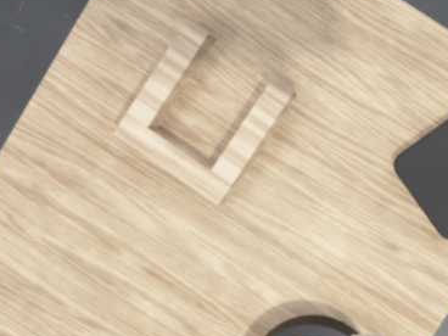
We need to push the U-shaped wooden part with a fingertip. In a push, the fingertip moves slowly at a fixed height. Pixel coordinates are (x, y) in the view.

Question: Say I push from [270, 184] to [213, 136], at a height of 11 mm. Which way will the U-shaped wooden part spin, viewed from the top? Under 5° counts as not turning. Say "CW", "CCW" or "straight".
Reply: straight
